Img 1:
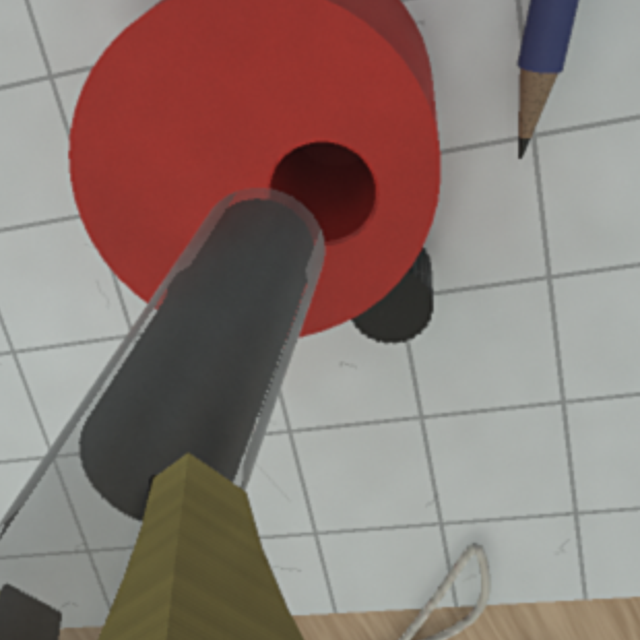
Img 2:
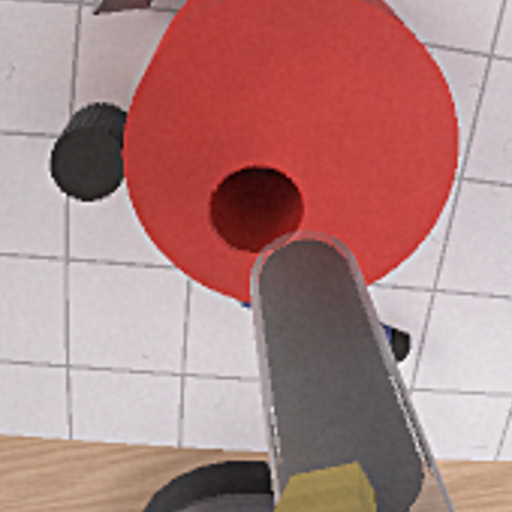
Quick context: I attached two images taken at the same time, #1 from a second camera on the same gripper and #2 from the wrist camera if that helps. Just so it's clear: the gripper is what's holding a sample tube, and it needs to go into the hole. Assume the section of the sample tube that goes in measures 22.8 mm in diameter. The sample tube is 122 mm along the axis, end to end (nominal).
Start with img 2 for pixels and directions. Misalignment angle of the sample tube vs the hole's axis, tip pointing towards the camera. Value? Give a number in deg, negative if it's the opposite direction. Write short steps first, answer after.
Tip at (304, 280)
50 mm back along its center line: (337, 414)
If it were straight, that would be at (327, 430)
The difference has a component of 13.9 px towards the camera
At about 5.11 px/mm, that's 13.9 / 5.11 = 2.7 mm
Its back end leans asin(2.7 / 50) = 3° that way, so its tip points away from the camera
Final answer: -3

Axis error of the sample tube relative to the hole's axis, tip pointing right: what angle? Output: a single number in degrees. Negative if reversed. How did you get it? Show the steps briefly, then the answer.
Tip at (304, 280)
50 mm back along its center line: (337, 414)
If it were straight, that would be at (327, 430)
The difference has a component of 11.7 px right
At about 6.41 px/mm, that's 11.7 / 6.41 = 1.8 mm
Its back end leans asin(1.8 / 50) = 2° that way, so its tip points left
Final answer: -2

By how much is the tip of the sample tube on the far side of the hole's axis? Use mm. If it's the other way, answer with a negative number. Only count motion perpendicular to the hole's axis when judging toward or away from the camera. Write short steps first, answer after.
Img 2: tip at (304, 280), hole at (257, 211)
Img 1: tip at (263, 245), hole at (321, 193)
Let g be the gap along the axis, d the offset away from img 2's camera, and s the offset to the right in img 2
s ≈ 9.6 mm
In img 2 it looks 14.4 mm out along the axis: 0.39 g + 0.92 d - 0.05 s = 14.4
In img 1 it looks 11.2 mm out along the axis: 0.36 g - 0.52 d - 0.77 s = 11.2
Solving: g = 46.5 mm, d = -3.5 mm
Final answer: -3.5

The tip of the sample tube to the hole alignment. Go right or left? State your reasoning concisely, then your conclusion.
Tip at (304, 280), hole at (257, 211)
Gap along the axis ≈ 46.5 mm
Pushed straight in, it lands at (293, 194)
Its miss has a component of 37.5 px right
Scale that way ≈ 3.92 px/mm
Offset = 37.5 / 3.92 = 9.6 mm
Final answer: left
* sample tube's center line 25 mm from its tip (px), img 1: (232, 306)
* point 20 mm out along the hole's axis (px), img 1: (314, 227)
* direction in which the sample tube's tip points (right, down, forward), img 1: [0.24, -0.43, 0.87]
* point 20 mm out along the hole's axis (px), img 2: (258, 245)
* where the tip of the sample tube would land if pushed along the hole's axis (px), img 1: (289, 162)
